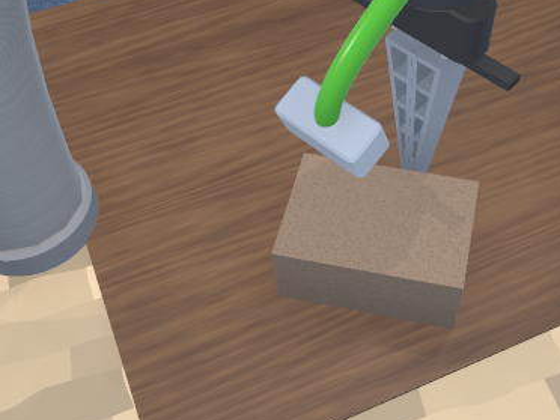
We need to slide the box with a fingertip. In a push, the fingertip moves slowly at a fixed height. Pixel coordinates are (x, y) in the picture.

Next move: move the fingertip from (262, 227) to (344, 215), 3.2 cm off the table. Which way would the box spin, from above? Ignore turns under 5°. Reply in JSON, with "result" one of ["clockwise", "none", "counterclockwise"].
{"result": "clockwise"}

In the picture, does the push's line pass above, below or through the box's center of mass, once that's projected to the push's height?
Above it

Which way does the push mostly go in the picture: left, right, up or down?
right
